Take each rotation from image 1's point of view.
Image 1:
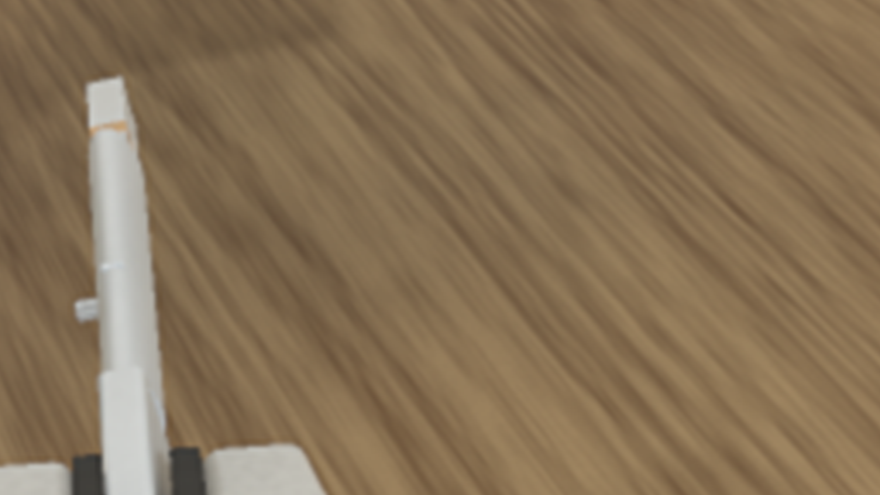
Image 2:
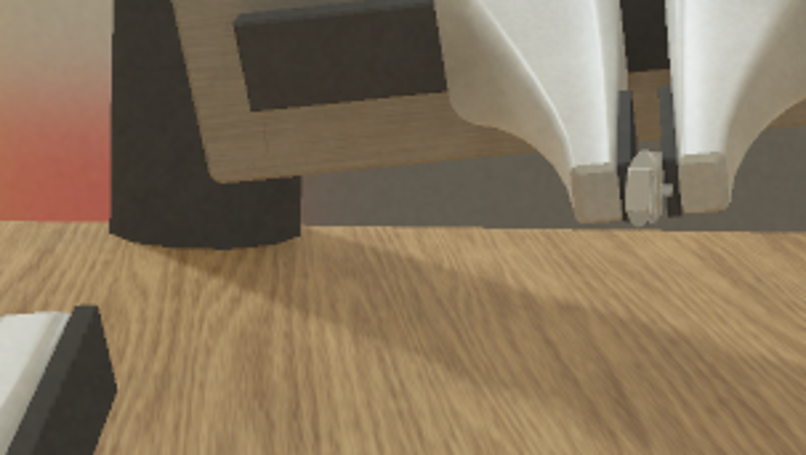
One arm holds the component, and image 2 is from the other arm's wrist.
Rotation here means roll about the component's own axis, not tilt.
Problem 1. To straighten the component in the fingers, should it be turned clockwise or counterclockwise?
clockwise

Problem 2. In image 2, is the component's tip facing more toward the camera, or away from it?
toward

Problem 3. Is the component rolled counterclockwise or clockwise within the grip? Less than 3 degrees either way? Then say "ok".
counterclockwise
